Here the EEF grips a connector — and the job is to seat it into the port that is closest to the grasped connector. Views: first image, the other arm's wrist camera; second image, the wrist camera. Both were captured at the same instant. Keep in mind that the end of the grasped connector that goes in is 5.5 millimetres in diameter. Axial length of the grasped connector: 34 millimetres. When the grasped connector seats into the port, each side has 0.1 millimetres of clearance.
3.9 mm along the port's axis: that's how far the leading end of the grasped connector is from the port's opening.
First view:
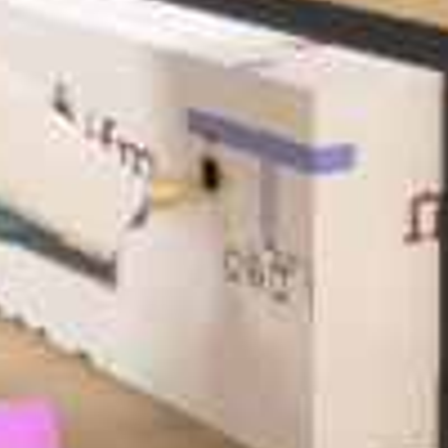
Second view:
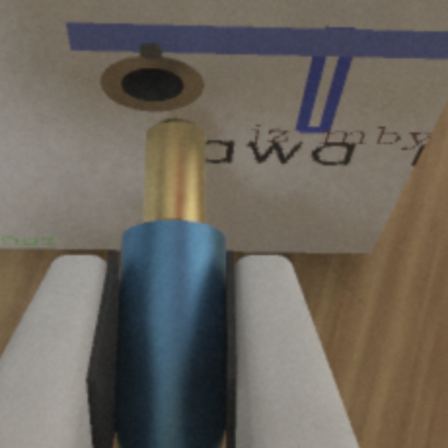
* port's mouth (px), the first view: (210, 174)
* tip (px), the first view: (196, 187)
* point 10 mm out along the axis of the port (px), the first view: (154, 182)
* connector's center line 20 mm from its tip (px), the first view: (79, 206)
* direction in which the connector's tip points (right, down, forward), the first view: [0.85, -0.12, 0.52]
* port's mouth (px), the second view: (152, 84)
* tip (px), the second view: (176, 128)
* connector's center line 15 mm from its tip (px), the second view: (173, 283)
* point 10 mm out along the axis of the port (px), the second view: (149, 182)
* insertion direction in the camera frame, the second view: [0.00, -0.93, 0.38]
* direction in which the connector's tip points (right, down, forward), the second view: [0.00, -0.93, 0.36]
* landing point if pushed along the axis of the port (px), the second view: (176, 91)
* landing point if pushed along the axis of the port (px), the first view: (218, 183)
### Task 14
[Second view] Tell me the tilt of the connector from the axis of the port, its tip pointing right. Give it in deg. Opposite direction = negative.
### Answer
0.0
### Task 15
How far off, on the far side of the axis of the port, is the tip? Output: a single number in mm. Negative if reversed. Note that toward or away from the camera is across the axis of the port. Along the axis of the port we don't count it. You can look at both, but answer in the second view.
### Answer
1.0
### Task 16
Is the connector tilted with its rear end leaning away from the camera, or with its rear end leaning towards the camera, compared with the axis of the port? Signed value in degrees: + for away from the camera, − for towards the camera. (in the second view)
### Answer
1.0
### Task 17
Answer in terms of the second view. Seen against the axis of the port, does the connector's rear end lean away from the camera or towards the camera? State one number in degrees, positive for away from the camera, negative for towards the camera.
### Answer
1.0
